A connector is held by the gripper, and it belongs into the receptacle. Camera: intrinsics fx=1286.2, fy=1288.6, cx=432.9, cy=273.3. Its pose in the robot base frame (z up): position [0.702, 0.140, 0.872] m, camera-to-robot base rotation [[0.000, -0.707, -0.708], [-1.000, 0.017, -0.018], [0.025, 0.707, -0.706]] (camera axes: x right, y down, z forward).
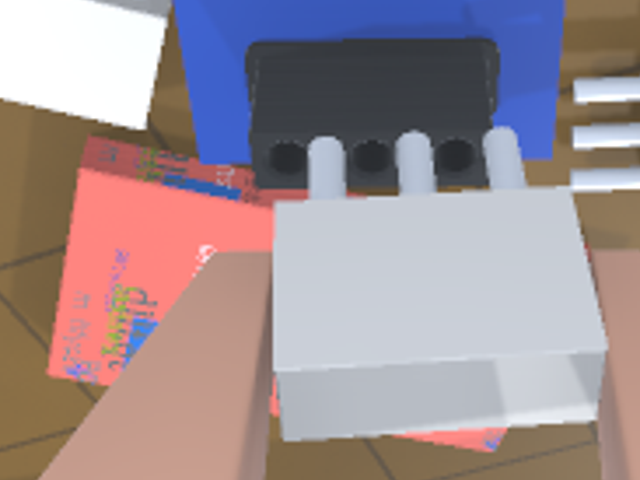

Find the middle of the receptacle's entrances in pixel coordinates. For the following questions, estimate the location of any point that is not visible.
[372, 160]

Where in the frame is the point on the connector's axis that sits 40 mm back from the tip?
[438, 365]

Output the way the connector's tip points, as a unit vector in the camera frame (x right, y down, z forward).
[-0.08, -0.71, 0.70]

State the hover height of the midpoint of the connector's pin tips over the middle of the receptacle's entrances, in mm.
3.9 mm

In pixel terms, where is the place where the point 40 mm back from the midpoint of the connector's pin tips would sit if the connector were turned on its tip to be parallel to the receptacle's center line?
[418, 365]

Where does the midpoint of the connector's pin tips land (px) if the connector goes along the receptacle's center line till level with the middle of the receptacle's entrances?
[412, 127]

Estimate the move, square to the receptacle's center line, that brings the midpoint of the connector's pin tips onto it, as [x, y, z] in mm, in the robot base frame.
[-5.8, 5.9, 0.0]

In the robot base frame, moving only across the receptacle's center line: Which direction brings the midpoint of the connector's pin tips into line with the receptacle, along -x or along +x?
-x

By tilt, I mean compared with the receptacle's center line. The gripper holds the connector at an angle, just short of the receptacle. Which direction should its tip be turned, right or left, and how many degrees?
Right, 3 degrees

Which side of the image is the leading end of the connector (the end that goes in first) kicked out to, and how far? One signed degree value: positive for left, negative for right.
3°

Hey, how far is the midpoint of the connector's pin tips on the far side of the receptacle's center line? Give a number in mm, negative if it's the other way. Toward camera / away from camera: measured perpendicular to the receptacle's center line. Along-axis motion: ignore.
-5.9

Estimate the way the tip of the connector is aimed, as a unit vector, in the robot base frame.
[0.00, 0.06, -1.00]
